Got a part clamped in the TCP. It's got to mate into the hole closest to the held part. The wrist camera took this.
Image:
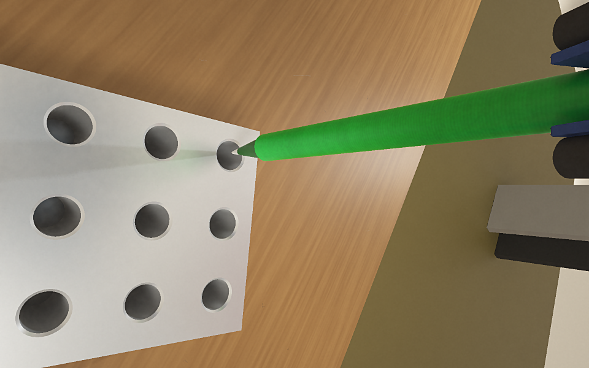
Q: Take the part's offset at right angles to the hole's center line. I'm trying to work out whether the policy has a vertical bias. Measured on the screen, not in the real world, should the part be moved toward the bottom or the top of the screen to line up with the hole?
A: Bottom
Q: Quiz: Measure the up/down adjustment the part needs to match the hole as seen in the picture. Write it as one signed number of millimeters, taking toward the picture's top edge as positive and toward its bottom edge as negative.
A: -1.0 mm
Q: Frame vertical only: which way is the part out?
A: Toward the top
